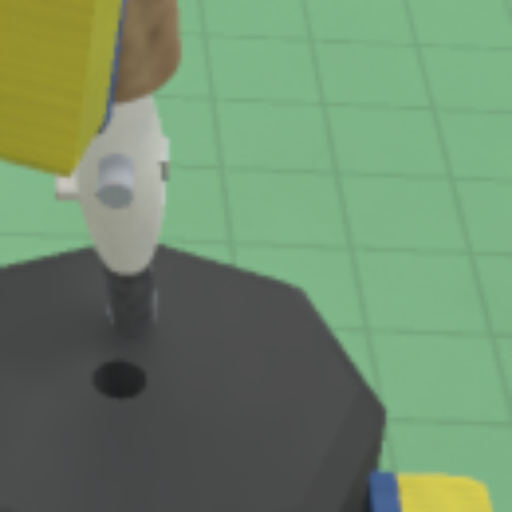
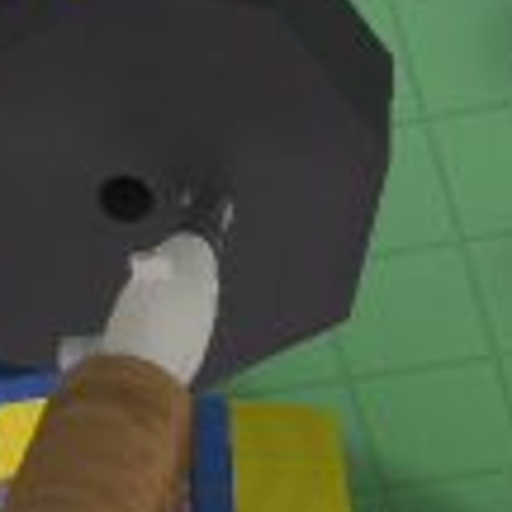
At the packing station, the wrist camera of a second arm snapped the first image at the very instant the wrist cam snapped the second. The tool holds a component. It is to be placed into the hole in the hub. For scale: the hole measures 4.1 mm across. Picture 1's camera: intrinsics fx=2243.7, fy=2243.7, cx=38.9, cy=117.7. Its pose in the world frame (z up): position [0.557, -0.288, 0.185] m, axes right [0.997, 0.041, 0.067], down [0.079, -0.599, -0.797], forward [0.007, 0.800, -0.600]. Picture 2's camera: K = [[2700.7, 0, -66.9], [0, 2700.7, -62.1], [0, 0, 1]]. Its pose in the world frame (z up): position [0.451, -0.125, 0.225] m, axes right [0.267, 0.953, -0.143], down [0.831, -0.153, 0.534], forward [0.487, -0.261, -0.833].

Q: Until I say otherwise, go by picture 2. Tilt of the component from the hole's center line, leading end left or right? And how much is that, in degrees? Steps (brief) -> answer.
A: Leading end at [209, 202]
30 mm back along its center line: [113, 445]
If it were straight, that would be at [175, 479]
The difference has a component of 66.4 px left
At about 16.21 px/mm, that's 66.4 / 16.21 = 4.1 mm
Its tail end leans asin(4.1 / 30) = 8° that way, so its leading end points right
=> right, 8°
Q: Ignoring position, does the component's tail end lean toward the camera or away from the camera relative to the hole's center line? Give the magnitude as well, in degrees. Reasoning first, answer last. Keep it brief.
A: If it were straight, the component would be seen about 35° from end-on
It's seen about 33° from end-on
Its tail end leans 35 - 33 = 2° toward the camera, so its leading end points away from the camera
=> toward, 2°
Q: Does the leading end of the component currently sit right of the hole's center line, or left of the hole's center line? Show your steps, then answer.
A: Leading end at [209, 202], hole at [125, 199]
Gap along the axis ≈ 0.4 mm
Pushed straight in, it lands at [209, 199]
Its miss has a component of 83.4 px right
Scale that way ≈ 13.97 px/mm
Offset = 83.4 / 13.97 = 6.0 mm
=> right
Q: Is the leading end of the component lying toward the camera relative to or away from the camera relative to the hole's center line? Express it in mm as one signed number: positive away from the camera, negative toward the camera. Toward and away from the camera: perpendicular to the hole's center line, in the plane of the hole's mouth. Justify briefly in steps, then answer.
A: Picture 2: leading end at [209, 202], hole at [125, 199]
Picture 1: leading end at [133, 322], hole at [119, 379]
Let g be the gap along the axis, d the offset away from picture 2's camera, and s the offset to the right in picture 2
s ≈ 6.0 mm
In picture 2 it looks -0.8 mm out along the axis: 0.58 g + 0.82 d - 0.02 s = -0.8
In picture 1 it looks 4.4 mm out along the axis: 0.73 g - 0.22 d + 0.65 s = 4.4
Solving: g = 0.4 mm, d = -1.1 mm
=> -1.1
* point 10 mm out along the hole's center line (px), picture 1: [124, 277]
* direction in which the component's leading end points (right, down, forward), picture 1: [0.09, 0.73, 0.68]
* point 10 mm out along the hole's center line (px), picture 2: [111, 282]
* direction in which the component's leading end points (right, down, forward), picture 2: [0.29, -0.42, 0.86]
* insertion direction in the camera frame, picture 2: [0.16, -0.49, 0.86]
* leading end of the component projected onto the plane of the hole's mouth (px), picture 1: [133, 325]
